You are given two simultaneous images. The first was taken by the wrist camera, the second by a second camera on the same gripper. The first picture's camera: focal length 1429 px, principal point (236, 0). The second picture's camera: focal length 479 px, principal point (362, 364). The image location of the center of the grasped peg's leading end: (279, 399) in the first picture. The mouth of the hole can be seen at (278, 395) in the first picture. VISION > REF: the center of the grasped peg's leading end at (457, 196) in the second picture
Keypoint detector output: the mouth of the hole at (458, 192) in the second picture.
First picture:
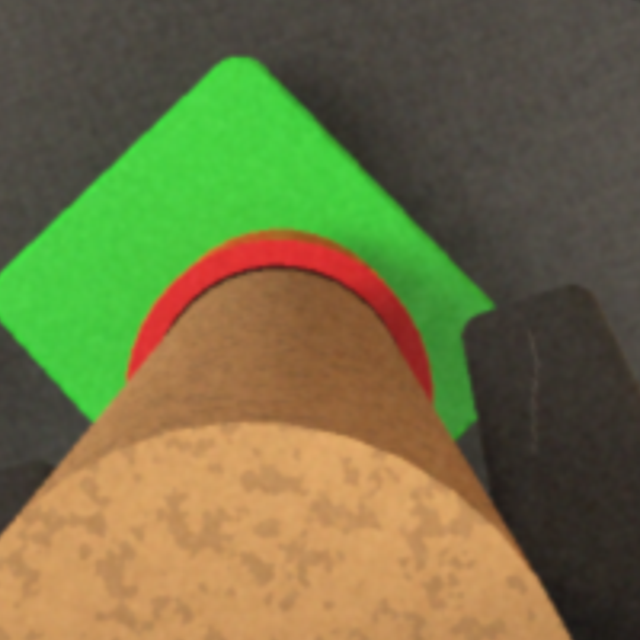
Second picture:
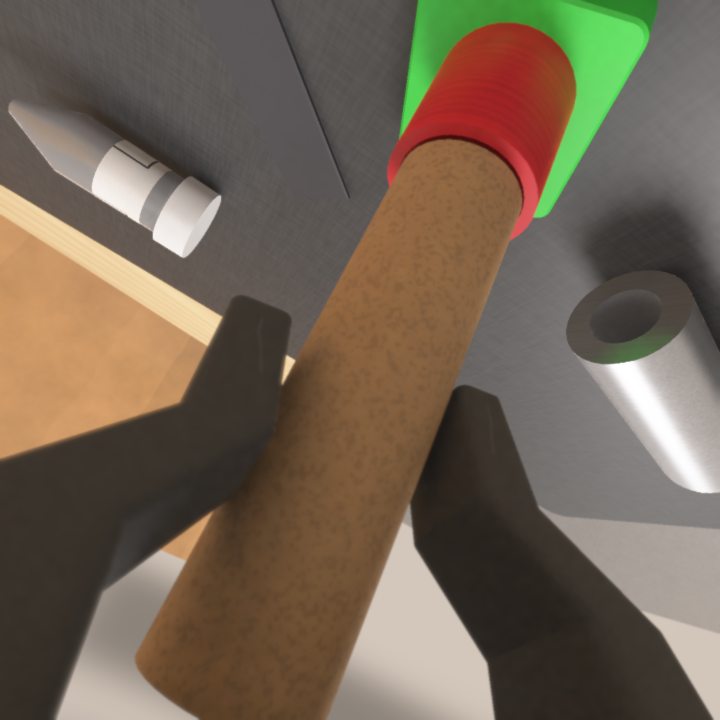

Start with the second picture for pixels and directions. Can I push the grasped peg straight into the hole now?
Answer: Yes. It's lined up and straight, so guide it straight in.
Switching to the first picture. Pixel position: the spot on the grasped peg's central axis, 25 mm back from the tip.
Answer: (276, 442)
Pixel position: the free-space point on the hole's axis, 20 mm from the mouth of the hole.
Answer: (277, 427)
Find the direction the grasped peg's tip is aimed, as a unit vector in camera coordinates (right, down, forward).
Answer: [0.04, 0.12, 0.99]
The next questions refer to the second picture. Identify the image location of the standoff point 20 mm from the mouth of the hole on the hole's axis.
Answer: (426, 262)
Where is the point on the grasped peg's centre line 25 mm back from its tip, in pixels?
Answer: (415, 286)
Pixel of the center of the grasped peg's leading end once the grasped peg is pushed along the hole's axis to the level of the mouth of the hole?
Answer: (459, 192)
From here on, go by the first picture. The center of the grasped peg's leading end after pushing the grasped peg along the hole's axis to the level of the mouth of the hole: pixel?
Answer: (279, 397)
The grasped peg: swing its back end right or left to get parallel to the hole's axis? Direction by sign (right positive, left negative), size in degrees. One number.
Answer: 0.2
